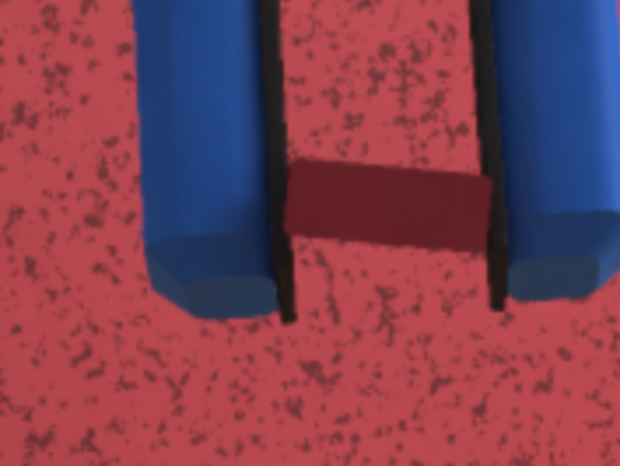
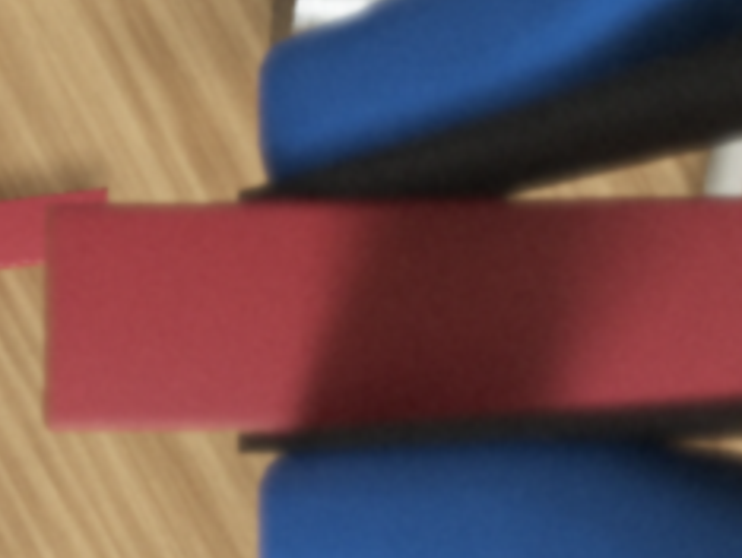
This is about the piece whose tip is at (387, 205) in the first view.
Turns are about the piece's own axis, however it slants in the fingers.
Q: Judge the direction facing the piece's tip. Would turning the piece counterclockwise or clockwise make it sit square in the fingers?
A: counterclockwise
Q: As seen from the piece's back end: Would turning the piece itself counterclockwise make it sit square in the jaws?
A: no
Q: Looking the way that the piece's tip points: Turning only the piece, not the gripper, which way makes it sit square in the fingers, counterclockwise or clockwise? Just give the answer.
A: clockwise
